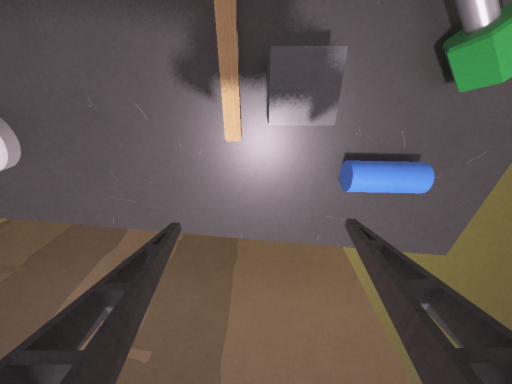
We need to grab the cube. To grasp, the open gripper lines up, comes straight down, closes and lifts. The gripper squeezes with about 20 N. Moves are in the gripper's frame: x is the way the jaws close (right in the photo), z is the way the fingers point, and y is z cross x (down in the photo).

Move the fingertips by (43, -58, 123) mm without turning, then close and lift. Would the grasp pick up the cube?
Yes

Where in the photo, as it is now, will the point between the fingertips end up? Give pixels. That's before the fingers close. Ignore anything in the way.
(306, 90)

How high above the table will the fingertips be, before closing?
61 mm

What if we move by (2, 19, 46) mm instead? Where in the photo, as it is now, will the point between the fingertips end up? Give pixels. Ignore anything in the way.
(263, 207)

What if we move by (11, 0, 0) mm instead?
(281, 223)
